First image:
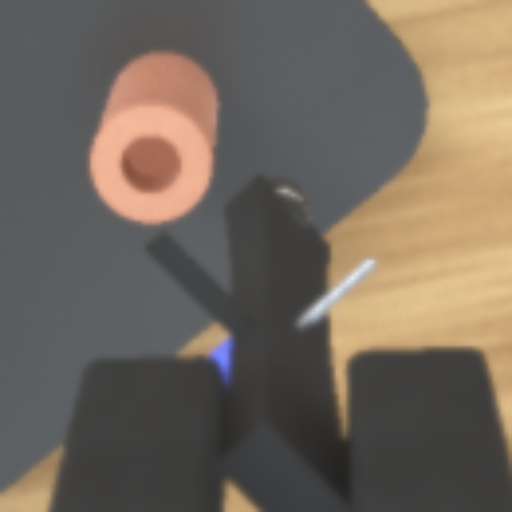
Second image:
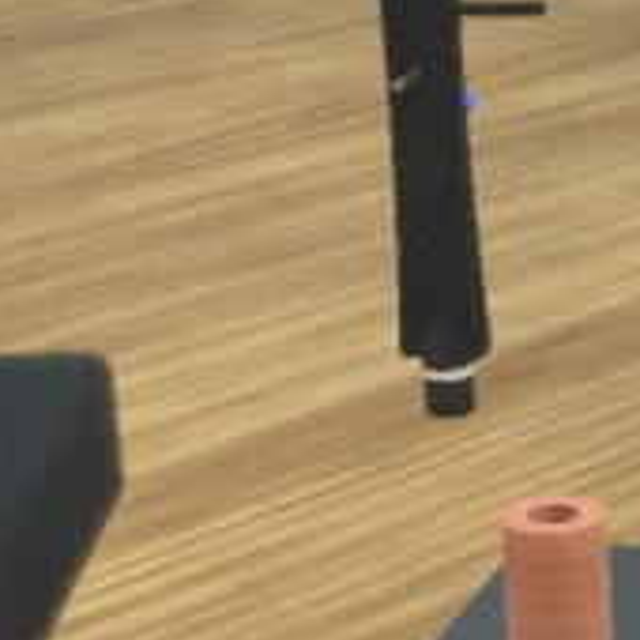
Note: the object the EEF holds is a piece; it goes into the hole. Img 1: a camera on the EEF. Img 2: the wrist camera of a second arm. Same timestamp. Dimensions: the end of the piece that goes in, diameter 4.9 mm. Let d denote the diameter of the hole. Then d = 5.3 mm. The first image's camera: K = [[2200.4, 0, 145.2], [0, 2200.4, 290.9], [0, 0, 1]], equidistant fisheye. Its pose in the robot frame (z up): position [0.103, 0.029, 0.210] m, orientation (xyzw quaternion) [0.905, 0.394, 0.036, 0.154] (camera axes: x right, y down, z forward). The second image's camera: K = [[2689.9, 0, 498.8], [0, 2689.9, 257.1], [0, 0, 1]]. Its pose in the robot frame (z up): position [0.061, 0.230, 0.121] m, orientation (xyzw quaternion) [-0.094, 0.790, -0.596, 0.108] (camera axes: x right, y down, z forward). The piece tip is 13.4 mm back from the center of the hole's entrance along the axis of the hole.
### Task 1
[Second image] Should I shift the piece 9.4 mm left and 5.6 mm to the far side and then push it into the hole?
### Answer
No. That move goes the wrong way. Move the piece 9.4 mm right and 5.6 mm to the far side. Then guide it straight in.
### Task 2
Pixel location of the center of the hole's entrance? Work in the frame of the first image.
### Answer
[150, 164]
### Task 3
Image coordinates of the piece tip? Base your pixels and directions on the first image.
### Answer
[276, 204]
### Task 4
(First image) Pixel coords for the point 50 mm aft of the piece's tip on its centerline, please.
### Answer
[285, 432]
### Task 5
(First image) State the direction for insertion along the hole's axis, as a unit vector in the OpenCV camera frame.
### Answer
[0.06, -0.31, 0.95]
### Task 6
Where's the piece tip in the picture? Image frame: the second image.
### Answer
[450, 410]
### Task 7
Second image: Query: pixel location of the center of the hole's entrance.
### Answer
[553, 513]
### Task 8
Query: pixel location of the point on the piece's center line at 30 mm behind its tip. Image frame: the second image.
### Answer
[427, 106]
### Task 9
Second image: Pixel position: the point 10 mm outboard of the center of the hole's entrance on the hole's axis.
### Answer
[547, 418]
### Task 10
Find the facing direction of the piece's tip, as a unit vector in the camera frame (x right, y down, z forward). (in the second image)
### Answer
[0.07, 0.96, 0.27]
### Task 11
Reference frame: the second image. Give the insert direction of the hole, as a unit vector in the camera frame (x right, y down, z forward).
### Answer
[0.06, 0.96, 0.27]
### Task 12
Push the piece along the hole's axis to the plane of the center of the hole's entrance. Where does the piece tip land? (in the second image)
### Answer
[459, 540]
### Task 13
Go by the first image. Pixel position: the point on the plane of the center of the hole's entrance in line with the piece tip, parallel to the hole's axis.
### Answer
[276, 163]
